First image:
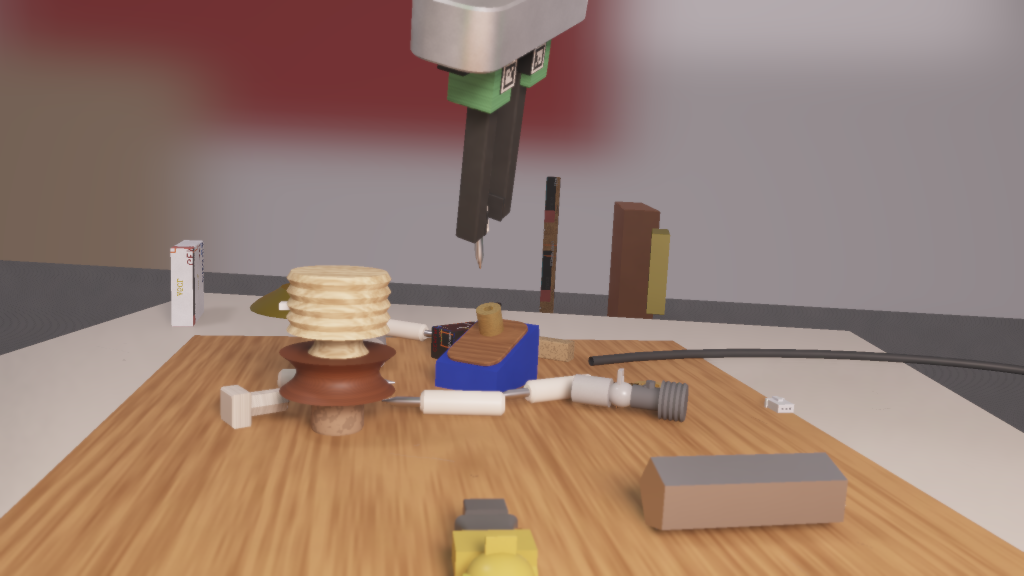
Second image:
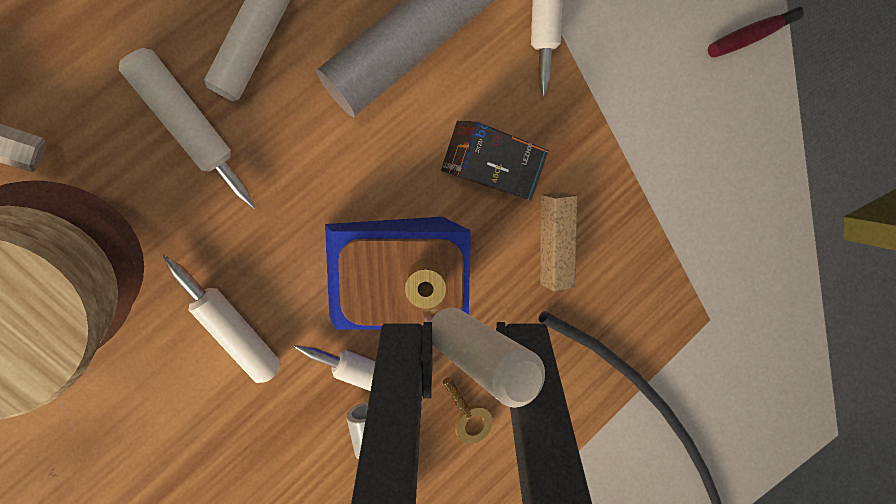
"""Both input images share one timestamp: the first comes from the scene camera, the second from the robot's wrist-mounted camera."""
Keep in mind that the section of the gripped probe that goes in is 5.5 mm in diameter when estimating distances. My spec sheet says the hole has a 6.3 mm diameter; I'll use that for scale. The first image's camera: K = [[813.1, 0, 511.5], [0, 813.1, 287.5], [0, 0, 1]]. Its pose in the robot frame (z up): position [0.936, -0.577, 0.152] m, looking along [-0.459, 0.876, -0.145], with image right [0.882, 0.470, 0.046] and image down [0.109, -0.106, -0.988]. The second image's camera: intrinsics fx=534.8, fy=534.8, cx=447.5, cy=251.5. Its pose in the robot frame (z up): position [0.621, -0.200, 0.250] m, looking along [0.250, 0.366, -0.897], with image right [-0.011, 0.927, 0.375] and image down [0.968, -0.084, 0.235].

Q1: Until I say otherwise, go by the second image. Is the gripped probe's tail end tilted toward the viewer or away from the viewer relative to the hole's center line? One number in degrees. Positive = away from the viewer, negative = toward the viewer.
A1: -8
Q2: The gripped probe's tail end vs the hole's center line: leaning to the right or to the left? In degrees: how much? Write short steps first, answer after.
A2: Tip at (424, 311)
50 mm back along its center line: (489, 357)
If it were straight, that would be at (419, 384)
The difference has a component of 68.5 px to the right
At about 4.01 px/mm, that's 68.5 / 4.01 = 17.1 mm
Its tail end leans asin(17.1 / 50) = 20° that way, so its tip points to the left
Answer: right, 20°
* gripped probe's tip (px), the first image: (480, 268)
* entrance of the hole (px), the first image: (488, 308)
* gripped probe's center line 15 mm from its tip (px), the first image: (478, 244)
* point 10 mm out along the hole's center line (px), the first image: (486, 294)
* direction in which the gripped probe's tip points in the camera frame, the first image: [0.05, 0.99, 0.10]
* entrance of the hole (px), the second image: (425, 289)
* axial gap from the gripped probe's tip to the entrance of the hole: 27.9 mm
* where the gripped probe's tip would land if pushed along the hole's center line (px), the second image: (425, 286)
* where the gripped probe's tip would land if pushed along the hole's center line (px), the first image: (486, 308)
